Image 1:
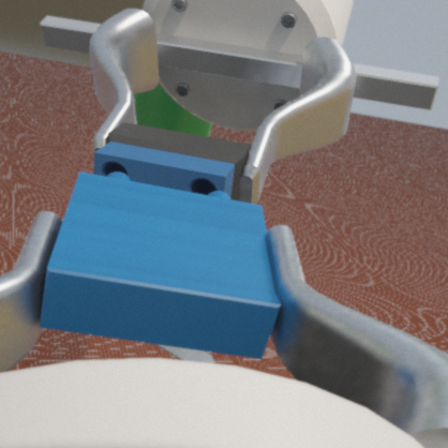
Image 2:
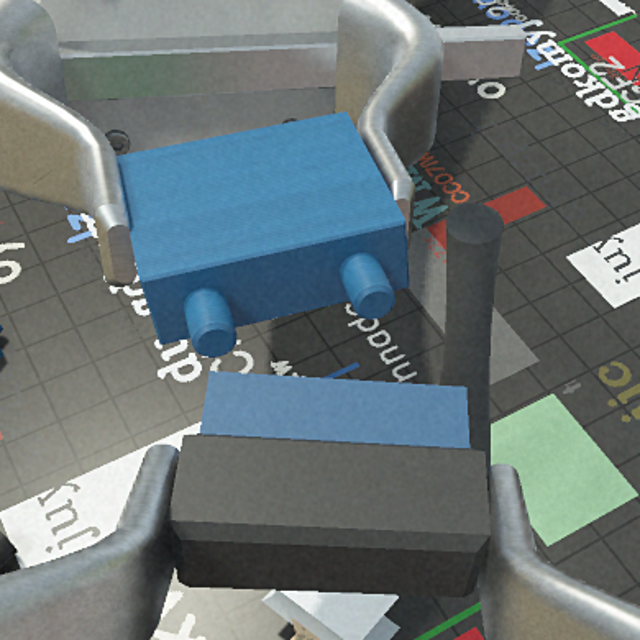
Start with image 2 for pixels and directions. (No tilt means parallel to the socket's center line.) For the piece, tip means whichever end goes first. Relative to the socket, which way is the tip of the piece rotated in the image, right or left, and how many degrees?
Right, 16.4 degrees

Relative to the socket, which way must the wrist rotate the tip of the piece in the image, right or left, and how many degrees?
Left, 16.4 degrees

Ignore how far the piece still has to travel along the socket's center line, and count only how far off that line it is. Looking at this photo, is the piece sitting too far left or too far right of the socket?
It's sitting too far left.

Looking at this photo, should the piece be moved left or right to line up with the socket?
It should be moved right.

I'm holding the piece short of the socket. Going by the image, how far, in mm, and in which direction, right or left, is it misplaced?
6.0 mm, left

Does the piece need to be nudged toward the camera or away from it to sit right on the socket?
Away from it

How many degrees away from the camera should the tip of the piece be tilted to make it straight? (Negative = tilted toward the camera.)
7.4°
